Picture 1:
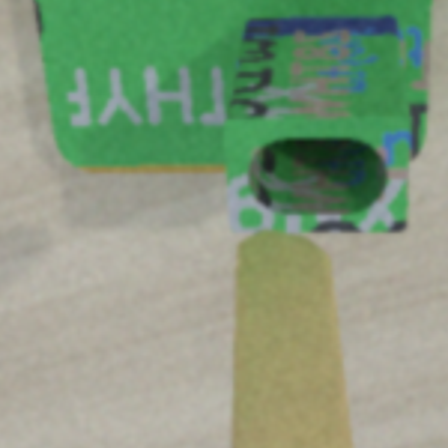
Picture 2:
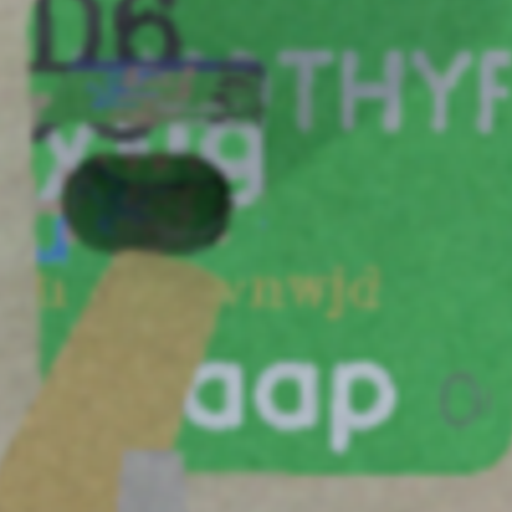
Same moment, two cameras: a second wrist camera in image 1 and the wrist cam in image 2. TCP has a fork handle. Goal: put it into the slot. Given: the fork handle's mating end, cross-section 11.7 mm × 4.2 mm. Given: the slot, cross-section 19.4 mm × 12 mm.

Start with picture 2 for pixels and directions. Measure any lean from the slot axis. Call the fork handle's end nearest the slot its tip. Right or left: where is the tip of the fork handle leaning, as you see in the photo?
right
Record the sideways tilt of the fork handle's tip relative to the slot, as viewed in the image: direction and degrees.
Right, 4°
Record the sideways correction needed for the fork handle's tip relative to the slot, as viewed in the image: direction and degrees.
Left, 4°
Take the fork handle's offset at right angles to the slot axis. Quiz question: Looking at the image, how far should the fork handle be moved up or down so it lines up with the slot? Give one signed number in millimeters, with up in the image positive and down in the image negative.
+1.7 mm
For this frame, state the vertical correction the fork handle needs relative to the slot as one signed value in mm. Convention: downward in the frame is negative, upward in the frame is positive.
+1.7 mm
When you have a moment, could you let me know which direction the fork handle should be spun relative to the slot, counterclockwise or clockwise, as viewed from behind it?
Counterclockwise
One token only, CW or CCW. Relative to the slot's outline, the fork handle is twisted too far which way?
CW
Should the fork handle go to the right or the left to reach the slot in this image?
The left
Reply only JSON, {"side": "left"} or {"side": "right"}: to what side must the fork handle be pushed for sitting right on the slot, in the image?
{"side": "left"}
